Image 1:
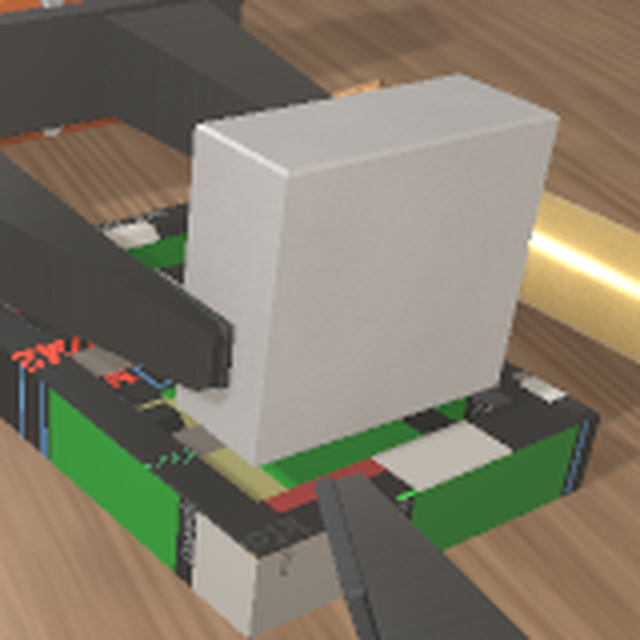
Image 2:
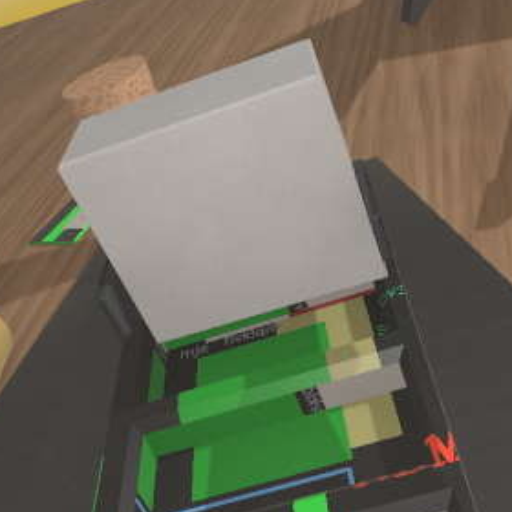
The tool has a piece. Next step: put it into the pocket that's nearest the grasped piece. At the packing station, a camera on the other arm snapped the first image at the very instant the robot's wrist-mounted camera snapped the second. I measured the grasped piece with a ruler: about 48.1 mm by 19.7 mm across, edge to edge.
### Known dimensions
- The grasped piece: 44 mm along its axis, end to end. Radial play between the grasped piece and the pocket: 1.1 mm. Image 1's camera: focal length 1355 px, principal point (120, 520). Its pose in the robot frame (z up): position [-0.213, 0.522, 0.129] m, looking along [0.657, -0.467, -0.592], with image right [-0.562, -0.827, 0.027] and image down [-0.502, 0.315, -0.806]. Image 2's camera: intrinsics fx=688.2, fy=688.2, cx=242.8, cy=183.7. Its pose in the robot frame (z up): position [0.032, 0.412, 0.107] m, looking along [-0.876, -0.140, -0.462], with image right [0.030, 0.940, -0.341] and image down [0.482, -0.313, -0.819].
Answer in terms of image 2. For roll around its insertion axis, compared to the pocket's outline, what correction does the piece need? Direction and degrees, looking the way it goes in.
Counterclockwise 2°
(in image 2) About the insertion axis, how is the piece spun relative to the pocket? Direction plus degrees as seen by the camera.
CW 2°
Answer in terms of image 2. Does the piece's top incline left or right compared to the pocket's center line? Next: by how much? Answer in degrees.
left, 1°
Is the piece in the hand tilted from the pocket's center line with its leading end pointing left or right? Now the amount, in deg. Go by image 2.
right, 1°
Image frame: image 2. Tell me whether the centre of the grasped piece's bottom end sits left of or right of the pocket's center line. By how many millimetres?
right, 5 mm
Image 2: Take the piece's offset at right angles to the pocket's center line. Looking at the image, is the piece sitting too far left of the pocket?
No
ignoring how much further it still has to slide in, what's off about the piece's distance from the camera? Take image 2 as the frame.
it's too far
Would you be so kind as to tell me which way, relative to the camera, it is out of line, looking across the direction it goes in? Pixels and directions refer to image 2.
Away from the camera
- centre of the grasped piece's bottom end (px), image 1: (339, 397)
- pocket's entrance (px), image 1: (337, 410)
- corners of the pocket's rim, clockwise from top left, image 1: (171, 423), (403, 343), (496, 398), (258, 491)
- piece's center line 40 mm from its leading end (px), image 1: (377, 146)
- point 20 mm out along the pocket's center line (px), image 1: (353, 298)
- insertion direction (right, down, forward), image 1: [-0.03, 0.81, 0.59]
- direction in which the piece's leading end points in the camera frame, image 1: [-0.04, 0.81, 0.59]
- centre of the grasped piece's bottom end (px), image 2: (269, 282)
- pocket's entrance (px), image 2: (259, 324)
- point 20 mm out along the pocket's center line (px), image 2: (225, 250)
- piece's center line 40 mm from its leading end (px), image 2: (195, 118)
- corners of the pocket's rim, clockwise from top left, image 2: (152, 324), (365, 258), (386, 325), (143, 396)
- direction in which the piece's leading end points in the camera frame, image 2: [0.35, 0.81, 0.46]
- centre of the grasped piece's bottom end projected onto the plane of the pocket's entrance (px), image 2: (278, 304)
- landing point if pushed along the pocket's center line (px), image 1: (334, 431)
